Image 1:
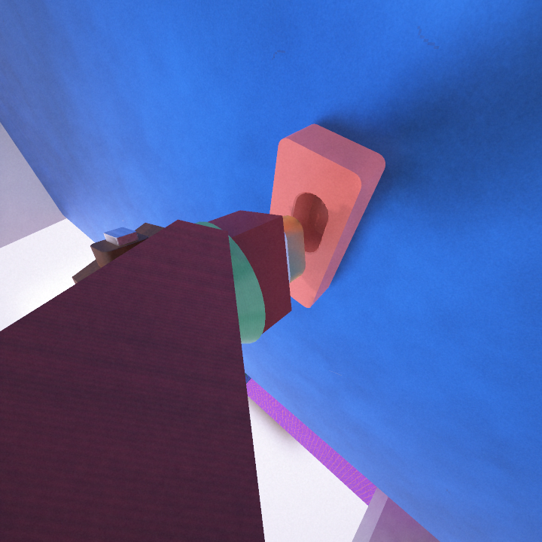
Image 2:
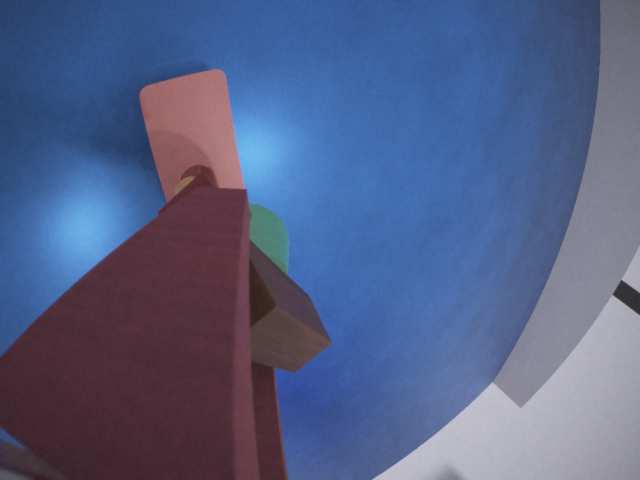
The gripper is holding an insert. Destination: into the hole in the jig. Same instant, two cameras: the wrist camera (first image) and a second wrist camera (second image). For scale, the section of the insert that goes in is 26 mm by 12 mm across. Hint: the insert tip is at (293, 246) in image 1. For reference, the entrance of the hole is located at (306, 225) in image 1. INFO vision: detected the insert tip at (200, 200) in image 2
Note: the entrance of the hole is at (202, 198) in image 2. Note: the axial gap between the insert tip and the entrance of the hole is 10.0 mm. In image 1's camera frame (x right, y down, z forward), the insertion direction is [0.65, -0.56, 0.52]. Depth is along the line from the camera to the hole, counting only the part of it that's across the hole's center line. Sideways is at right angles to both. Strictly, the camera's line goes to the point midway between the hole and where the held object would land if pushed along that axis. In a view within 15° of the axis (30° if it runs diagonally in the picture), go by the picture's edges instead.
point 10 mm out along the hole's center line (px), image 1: (291, 237)
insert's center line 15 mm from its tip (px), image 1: (267, 260)
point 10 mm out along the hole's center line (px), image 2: (206, 207)
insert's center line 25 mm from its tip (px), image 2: (220, 237)
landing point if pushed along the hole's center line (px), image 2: (196, 191)
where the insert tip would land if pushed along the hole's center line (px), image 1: (307, 234)
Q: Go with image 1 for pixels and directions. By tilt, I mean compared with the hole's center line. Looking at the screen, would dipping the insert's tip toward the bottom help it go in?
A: No
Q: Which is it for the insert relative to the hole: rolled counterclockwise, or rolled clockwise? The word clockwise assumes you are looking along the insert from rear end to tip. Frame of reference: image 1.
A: counterclockwise
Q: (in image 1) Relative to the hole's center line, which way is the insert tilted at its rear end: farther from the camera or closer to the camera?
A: closer
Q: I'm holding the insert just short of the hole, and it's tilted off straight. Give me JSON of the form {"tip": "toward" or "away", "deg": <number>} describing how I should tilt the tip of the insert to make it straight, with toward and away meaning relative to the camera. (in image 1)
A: {"tip": "toward", "deg": 7.7}
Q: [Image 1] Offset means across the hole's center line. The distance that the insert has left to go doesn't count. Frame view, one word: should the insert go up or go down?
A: up
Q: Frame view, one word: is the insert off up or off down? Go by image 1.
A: down
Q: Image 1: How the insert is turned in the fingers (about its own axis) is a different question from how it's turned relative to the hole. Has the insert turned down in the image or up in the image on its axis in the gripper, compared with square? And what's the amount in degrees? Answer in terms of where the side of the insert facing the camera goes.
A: 26.1° up
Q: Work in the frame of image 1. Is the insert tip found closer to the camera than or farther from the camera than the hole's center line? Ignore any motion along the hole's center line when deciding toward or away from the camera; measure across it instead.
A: farther
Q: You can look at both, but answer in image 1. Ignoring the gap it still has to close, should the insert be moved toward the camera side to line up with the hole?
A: Yes
